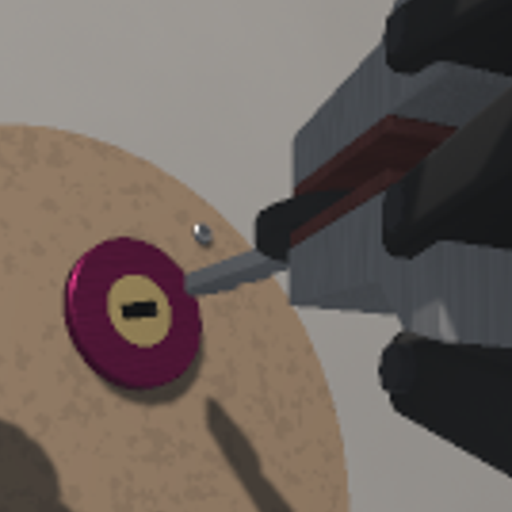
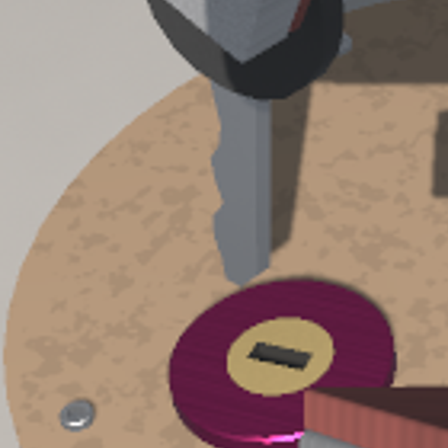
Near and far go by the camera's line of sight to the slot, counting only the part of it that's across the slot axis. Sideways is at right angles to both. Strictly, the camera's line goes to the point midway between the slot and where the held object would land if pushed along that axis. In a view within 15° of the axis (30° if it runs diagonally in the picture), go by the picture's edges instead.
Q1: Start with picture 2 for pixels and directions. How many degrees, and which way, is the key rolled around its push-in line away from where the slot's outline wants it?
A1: 13° clockwise.

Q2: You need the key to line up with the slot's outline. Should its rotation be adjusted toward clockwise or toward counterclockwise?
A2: It should be adjusted toward counterclockwise.

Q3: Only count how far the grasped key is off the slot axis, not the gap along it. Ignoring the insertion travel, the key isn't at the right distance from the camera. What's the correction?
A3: Bring it closer to the camera.

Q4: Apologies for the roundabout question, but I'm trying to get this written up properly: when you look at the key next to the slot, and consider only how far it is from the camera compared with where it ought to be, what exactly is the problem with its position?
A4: It's too far from the camera

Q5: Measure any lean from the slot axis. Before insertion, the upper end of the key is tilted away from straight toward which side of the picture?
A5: Right

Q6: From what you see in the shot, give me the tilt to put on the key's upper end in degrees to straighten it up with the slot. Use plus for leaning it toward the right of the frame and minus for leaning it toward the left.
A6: -9°

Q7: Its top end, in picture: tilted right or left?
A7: right

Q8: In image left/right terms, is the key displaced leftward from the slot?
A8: Yes

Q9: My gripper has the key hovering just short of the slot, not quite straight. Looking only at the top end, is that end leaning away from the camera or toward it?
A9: Away from the camera.
